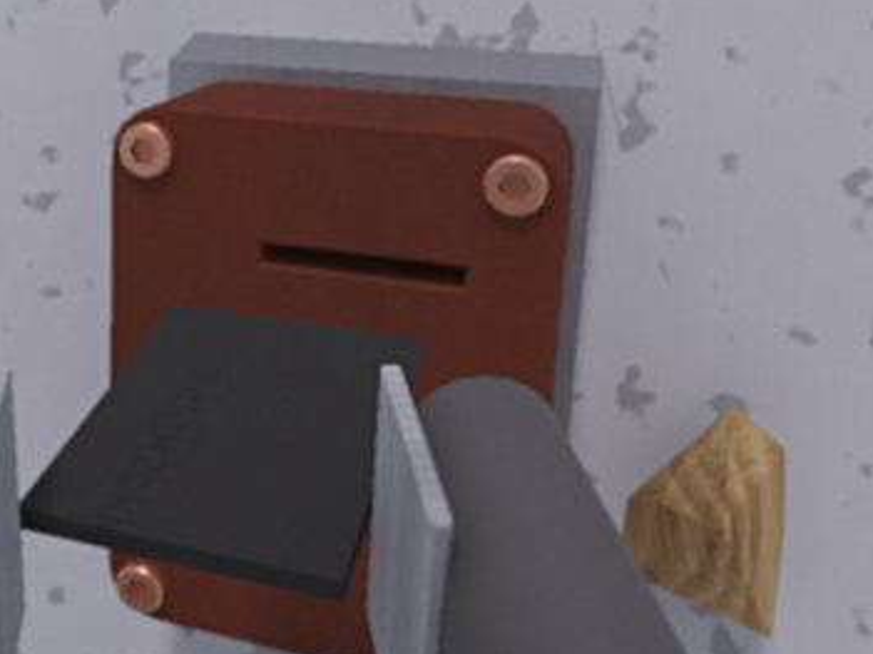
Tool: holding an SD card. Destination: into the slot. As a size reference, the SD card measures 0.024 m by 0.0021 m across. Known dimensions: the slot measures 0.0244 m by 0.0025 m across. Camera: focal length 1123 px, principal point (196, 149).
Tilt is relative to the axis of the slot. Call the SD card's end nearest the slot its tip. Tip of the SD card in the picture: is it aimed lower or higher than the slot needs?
higher

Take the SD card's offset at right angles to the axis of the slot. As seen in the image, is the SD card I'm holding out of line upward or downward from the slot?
upward

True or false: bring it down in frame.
True
